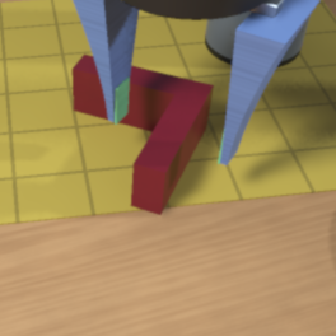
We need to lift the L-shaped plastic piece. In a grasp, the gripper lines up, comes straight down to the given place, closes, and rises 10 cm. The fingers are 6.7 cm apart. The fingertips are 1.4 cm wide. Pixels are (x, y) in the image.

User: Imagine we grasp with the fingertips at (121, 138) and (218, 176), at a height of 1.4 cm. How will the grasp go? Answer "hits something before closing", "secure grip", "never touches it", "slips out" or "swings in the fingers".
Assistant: secure grip
